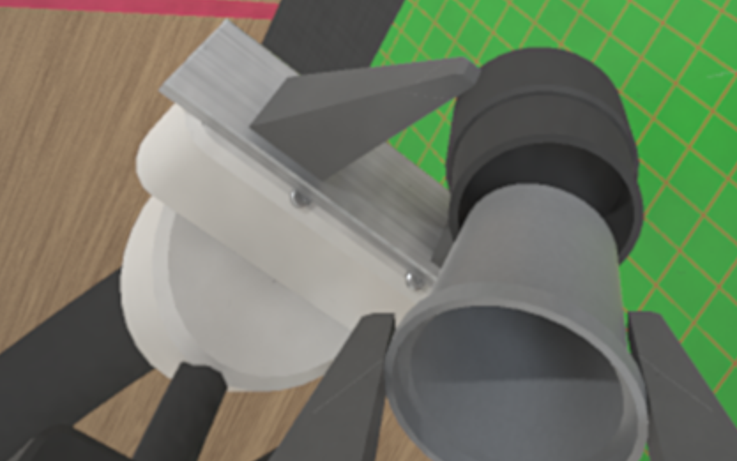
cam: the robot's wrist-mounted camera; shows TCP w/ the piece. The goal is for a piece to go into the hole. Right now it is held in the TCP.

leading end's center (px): (538, 249)
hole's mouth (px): (546, 217)
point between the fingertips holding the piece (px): (511, 321)
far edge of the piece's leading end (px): (543, 310)
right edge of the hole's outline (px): (634, 212)
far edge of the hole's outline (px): (550, 286)
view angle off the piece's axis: 45°
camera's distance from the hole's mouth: 9.9 cm
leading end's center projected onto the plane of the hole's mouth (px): (537, 232)
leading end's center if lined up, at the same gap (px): (547, 235)
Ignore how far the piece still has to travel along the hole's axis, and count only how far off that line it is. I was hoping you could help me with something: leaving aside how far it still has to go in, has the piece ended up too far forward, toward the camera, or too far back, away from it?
back
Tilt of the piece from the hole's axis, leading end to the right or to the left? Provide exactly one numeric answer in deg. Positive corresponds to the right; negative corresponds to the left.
11
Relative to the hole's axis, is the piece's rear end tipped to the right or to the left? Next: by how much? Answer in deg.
left, 11°
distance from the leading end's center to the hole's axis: 3 mm
